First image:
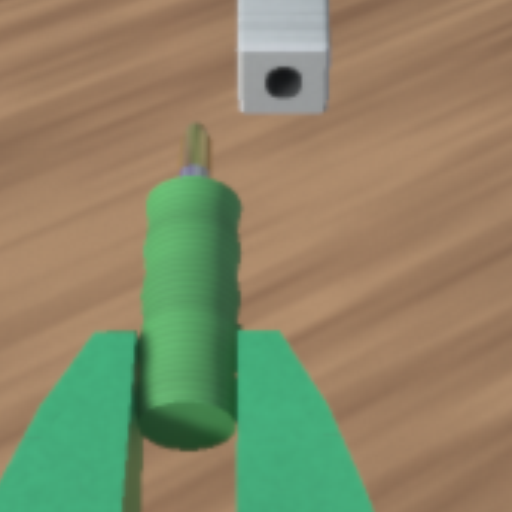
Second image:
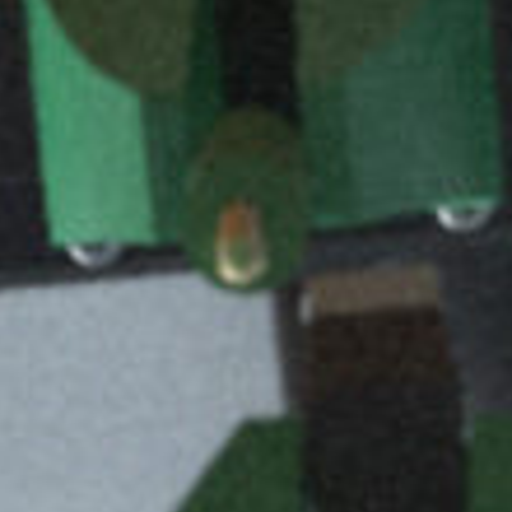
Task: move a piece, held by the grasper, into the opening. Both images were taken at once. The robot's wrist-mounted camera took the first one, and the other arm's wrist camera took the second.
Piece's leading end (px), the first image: [196, 129]
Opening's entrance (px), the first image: [283, 82]
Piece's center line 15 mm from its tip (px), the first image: [191, 275]
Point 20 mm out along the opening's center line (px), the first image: [286, 284]
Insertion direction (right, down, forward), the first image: [-0.01, -0.79, 0.61]
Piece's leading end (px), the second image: [239, 256]
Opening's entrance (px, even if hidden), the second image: [377, 342]
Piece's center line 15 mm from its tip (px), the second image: [247, 204]
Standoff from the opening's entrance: 0.3 mm
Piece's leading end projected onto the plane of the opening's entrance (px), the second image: [239, 257]
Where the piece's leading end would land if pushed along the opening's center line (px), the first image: [196, 127]
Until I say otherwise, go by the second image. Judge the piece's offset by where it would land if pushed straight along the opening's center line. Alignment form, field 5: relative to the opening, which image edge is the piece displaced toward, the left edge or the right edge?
Left edge
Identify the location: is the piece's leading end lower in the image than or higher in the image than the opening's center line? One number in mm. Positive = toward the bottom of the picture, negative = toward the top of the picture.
-5.3
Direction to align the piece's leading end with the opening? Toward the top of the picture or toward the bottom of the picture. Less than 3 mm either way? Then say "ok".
Down
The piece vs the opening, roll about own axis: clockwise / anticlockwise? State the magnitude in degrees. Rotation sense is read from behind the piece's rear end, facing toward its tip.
0.0 deg
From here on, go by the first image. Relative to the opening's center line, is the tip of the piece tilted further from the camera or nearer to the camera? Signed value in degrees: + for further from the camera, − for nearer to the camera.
0.0
